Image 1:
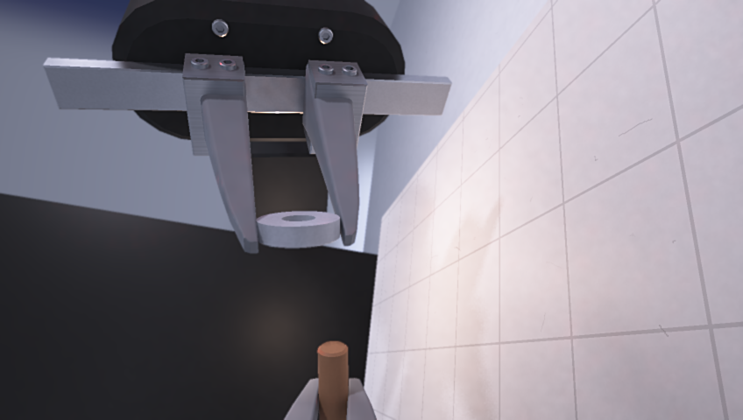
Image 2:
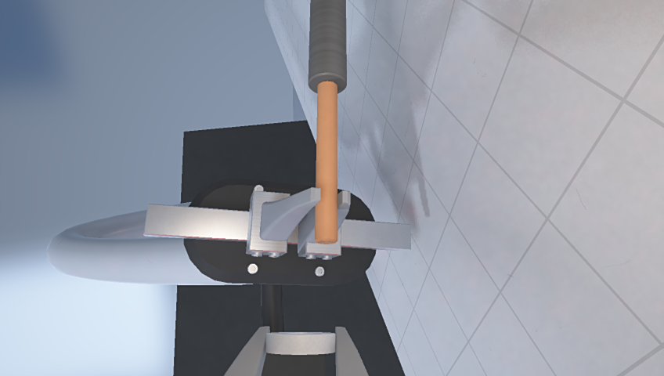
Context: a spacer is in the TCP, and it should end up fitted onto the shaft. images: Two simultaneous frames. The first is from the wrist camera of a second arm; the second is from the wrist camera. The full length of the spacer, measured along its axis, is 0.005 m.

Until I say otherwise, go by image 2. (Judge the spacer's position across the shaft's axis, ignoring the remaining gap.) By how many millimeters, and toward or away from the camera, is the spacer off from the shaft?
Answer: 4.6 mm toward the camera.

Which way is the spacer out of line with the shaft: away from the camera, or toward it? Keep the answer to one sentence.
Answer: It is out of line toward the camera.

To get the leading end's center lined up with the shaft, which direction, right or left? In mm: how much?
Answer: Right, 7.3 mm

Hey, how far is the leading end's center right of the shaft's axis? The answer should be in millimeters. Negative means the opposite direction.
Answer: -7.3
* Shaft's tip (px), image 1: [332, 347]
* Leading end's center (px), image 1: [299, 237]
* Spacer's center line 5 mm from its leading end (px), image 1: [298, 218]
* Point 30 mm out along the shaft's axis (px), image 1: [331, 232]
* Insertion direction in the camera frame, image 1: [0.00, 0.98, 0.17]
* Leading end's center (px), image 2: [301, 333]
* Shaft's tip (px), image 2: [326, 242]
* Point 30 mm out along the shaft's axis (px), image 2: [325, 339]
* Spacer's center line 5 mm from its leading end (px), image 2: [300, 351]
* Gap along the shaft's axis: 28.0 mm
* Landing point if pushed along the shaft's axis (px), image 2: [303, 239]
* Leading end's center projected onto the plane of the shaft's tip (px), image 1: [302, 342]
